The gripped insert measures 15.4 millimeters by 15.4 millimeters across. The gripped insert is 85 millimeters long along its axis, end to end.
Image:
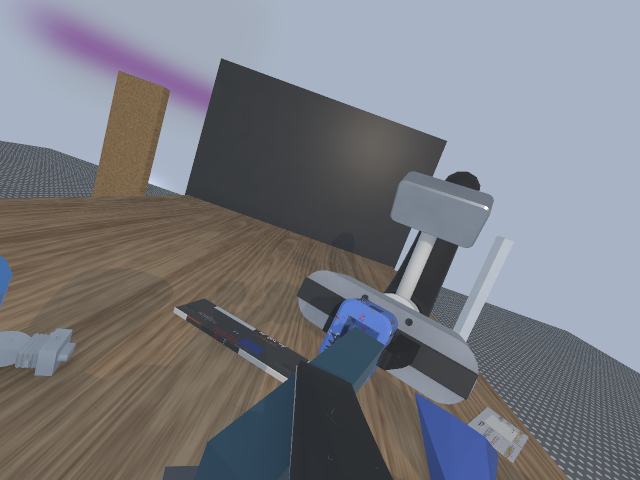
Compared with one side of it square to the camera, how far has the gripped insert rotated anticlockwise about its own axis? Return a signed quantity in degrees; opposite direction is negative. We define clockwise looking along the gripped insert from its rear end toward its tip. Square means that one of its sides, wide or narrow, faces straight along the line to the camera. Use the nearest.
16

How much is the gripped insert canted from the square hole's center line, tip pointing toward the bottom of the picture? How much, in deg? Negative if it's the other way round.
-11

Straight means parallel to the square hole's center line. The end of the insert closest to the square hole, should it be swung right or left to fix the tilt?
It should be swung left.

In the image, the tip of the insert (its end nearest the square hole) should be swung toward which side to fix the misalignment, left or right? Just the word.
left

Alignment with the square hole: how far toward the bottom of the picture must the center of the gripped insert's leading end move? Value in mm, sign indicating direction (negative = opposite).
-2.8
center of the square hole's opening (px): [355, 339]
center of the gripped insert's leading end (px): [363, 349]
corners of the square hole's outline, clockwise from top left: [348, 315], [378, 333], [363, 364], [333, 345]
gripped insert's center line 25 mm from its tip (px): [341, 372]
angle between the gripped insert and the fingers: 31°
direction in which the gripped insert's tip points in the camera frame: [0.47, -0.02, 0.88]
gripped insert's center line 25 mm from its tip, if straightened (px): [347, 360]
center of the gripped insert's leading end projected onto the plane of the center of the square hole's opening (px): [367, 346]
